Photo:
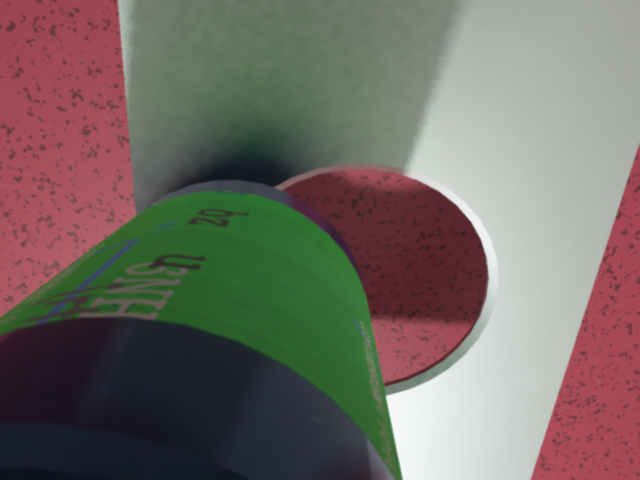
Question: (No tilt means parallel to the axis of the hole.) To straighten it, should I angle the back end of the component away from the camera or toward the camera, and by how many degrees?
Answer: Away from the camera, 16 degrees
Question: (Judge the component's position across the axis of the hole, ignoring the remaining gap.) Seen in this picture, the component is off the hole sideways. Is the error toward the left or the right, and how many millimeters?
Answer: Toward the left, 28.7 mm
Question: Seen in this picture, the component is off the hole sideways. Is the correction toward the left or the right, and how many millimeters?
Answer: Toward the right, 28.7 mm
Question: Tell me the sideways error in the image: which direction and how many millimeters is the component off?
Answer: Left, 28.7 mm
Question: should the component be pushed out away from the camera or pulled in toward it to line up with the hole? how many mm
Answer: pushed out away from the camera, 1.5 mm
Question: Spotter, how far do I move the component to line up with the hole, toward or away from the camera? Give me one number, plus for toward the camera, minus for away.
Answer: -1.5 mm
